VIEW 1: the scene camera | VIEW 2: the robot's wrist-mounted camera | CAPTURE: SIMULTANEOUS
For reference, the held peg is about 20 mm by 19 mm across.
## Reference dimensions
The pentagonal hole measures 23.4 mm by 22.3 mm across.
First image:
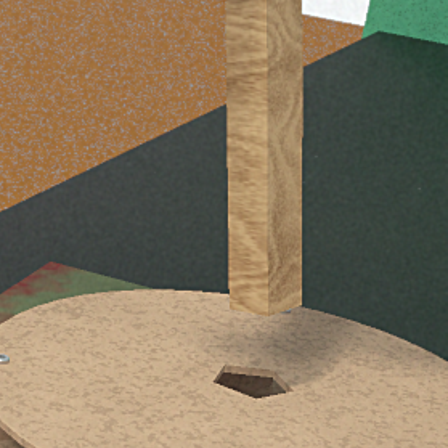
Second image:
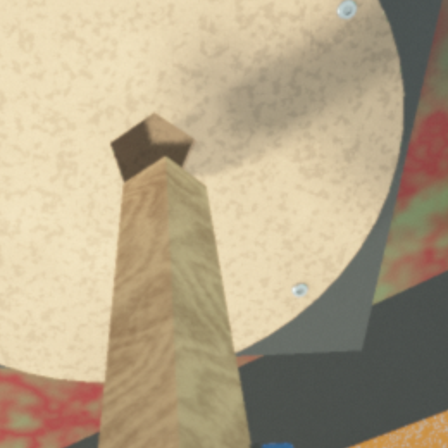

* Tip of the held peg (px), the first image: [264, 303]
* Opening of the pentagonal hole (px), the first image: [252, 381]
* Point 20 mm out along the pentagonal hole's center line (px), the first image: [264, 318]
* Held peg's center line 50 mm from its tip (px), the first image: [263, 134]
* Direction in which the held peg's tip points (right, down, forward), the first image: [0.11, 0.91, 0.40]
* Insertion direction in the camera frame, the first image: [-0.06, 0.90, 0.44]
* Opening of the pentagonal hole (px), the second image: [152, 154]
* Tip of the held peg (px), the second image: [164, 197]
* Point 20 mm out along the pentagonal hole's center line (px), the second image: [163, 190]
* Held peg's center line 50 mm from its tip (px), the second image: [167, 303]
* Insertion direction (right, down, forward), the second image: [-0.08, -0.52, 0.85]
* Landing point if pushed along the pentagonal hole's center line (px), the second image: [150, 152]
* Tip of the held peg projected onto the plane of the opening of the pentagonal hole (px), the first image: [249, 380]
